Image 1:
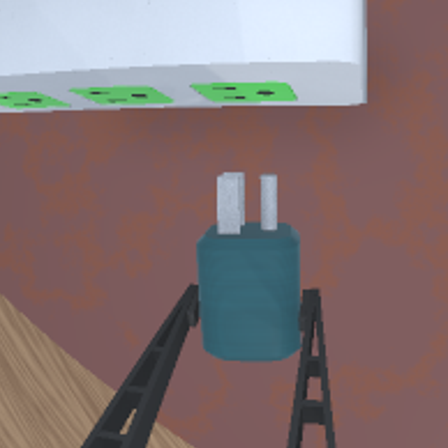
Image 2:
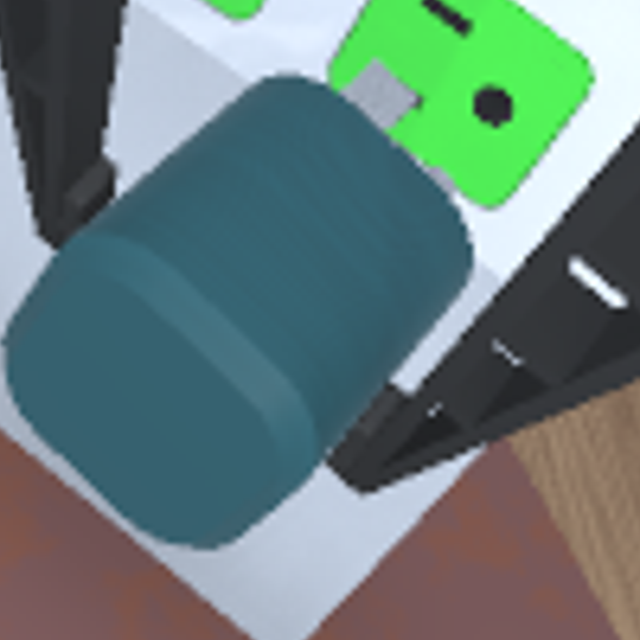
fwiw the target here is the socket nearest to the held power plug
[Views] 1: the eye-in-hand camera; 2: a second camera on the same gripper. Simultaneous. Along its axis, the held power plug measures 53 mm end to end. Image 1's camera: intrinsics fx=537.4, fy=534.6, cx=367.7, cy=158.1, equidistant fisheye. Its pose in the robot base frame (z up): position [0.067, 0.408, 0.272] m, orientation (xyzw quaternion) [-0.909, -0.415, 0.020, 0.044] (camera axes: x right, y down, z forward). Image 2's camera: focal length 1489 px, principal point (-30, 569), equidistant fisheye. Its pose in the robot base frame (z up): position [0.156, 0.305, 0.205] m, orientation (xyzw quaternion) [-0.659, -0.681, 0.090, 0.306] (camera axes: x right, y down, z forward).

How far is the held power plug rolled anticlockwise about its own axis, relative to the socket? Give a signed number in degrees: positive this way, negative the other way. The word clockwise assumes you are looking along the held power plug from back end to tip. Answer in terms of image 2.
-7.5
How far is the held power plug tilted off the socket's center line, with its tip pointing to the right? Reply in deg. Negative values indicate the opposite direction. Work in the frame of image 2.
3.6
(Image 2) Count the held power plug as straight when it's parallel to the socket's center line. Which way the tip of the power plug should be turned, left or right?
It should be turned to the left.
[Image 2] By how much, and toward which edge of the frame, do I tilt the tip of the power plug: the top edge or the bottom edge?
8.2° toward the bottom edge
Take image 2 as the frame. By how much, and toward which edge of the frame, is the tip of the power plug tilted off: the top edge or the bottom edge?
8.2° toward the top edge
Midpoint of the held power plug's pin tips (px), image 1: (248, 174)
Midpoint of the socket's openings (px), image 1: (245, 93)
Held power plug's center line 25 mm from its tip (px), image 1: (250, 257)
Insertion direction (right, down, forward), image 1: [0.00, -1.00, 0.10]
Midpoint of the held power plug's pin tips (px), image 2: (400, 146)
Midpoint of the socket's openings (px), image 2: (455, 76)
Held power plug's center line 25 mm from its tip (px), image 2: (290, 258)
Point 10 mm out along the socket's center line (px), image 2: (427, 102)
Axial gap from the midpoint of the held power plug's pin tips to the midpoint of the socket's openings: 24.3 mm
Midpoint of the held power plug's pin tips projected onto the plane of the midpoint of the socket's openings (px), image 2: (470, 79)
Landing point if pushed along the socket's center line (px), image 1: (250, 92)
